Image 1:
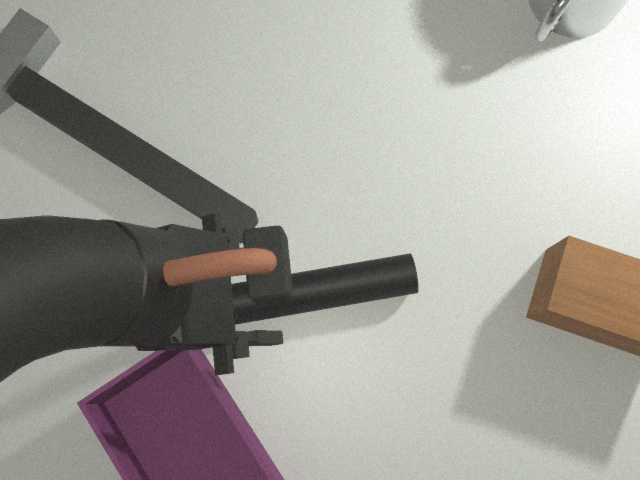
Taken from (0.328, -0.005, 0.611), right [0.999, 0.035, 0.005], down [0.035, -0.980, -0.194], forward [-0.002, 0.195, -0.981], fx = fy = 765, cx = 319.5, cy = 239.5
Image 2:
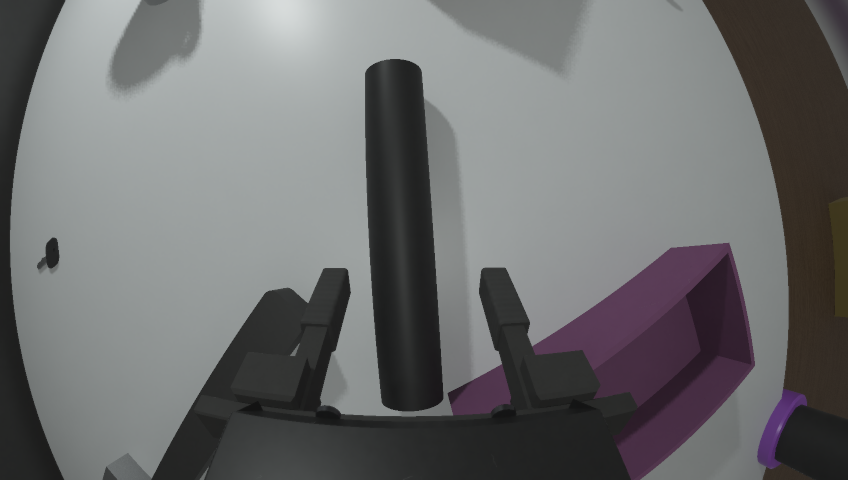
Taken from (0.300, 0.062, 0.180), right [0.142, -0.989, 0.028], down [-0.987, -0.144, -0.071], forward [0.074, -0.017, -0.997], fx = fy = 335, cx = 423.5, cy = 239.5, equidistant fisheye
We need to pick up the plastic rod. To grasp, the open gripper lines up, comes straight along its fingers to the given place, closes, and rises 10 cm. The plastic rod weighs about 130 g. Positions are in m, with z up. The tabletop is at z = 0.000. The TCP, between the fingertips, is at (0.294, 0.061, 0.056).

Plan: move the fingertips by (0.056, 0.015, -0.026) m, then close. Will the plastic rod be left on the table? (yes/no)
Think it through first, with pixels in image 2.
Open fingertips: (349, 156) and (452, 155)
Their height above the table: 0.030 m
Way in: clear.
The fingers overlap it by 0.005 m from their tips.
They meet a corner or a slope.
That's too steep for friction to hold.
Answer: yes
